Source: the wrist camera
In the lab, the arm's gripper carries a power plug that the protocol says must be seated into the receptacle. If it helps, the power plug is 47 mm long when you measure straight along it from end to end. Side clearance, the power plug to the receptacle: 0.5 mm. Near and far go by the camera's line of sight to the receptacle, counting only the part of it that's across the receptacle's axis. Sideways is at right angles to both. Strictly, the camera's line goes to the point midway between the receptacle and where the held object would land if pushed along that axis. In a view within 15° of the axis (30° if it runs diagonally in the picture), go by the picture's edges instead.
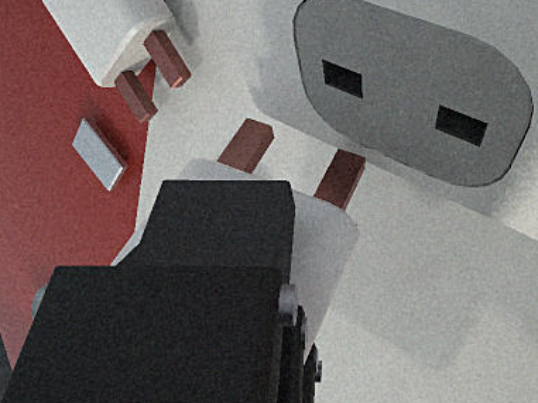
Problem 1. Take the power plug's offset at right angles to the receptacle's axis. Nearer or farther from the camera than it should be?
farther

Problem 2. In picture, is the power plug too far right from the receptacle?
No

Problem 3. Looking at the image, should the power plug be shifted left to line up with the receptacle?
No

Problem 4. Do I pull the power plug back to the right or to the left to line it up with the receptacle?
right

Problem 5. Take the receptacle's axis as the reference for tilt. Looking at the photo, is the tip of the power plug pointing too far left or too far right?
It's pointing too far left.

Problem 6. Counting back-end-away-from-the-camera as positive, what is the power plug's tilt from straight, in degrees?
-5 degrees

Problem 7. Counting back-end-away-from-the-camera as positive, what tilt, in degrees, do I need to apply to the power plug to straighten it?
5 degrees

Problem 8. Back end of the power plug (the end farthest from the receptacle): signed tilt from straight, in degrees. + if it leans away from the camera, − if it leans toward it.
-5°

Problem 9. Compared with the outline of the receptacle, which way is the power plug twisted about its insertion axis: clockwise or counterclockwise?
It's twisted clockwise.
